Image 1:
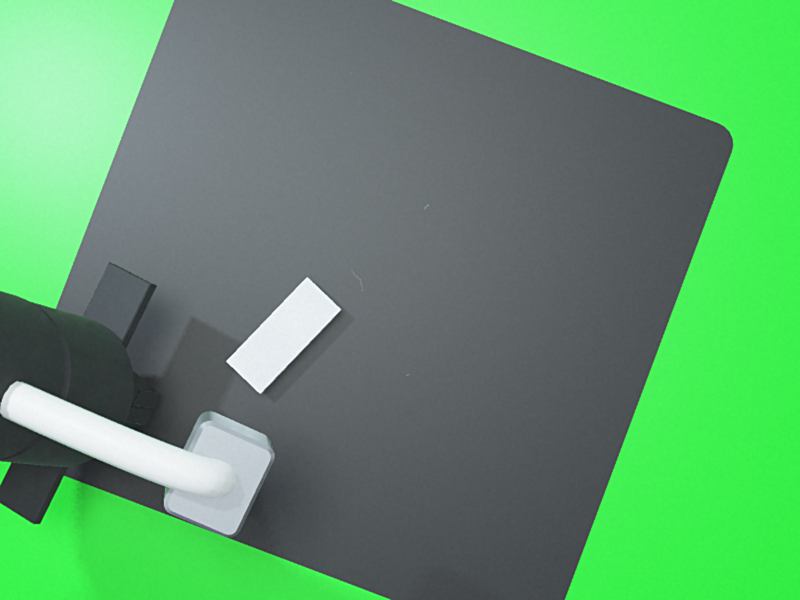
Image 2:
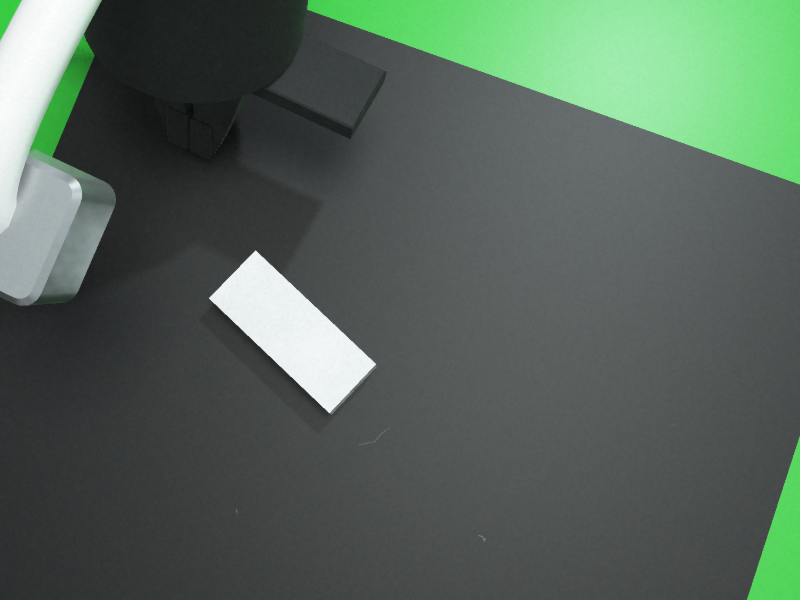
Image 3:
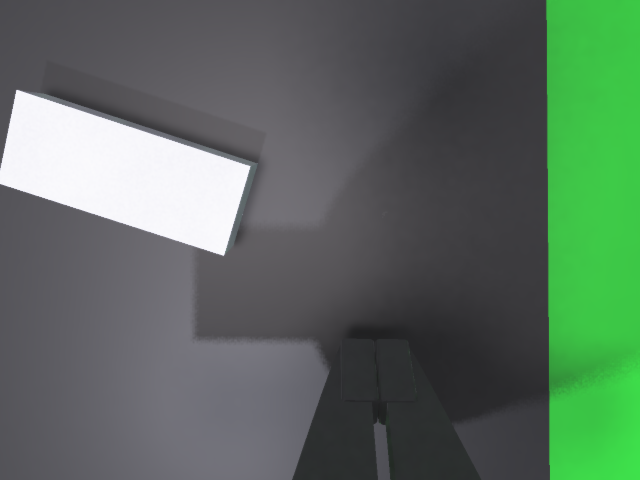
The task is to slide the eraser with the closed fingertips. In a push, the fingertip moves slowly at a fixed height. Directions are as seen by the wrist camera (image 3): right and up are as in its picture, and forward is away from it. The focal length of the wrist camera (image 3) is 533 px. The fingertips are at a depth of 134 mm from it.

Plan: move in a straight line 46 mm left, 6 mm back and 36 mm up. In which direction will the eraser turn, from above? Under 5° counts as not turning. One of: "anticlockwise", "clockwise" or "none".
none
